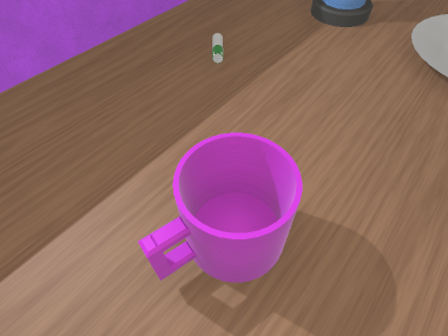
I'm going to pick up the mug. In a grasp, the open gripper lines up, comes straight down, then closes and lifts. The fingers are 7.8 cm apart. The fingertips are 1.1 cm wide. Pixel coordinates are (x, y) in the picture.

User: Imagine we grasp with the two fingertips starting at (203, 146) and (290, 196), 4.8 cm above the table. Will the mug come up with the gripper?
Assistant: No.
